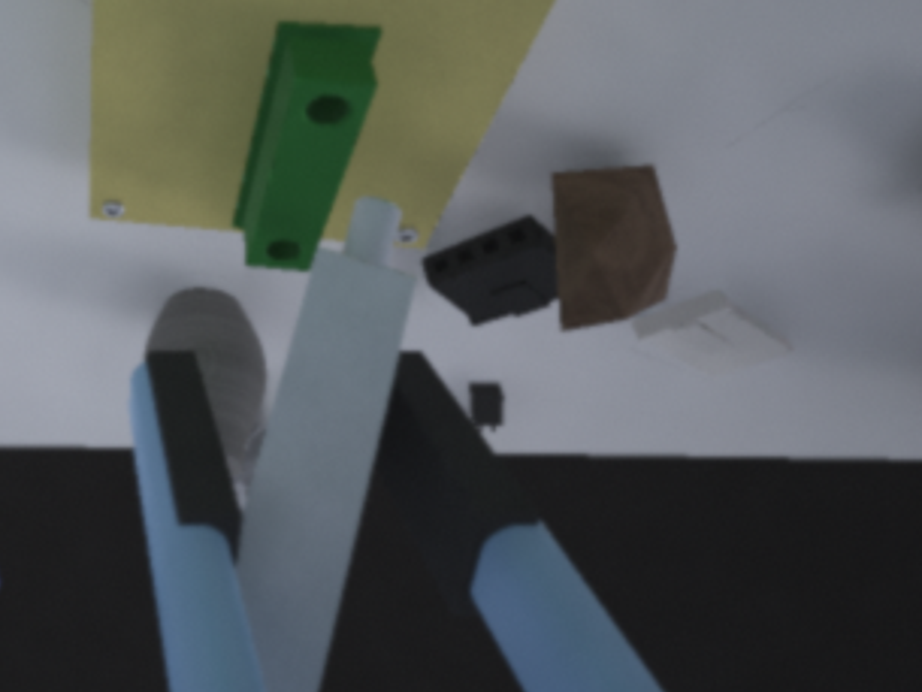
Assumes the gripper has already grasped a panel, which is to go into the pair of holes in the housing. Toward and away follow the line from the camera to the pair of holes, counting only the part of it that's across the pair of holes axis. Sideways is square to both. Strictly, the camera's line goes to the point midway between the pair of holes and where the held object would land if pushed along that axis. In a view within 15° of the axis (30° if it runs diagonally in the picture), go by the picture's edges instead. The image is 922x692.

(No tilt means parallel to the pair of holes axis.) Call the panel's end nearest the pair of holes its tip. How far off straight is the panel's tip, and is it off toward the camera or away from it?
20°, toward the camera

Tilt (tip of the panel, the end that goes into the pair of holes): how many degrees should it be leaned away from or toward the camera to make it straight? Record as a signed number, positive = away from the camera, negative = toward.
20°

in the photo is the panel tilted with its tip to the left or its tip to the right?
right

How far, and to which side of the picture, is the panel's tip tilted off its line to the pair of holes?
23° to the right

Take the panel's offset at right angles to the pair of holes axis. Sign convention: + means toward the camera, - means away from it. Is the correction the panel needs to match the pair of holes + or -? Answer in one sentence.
The correction is -.

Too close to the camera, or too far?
Too close.

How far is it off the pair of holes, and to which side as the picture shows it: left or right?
8.5 mm to the right
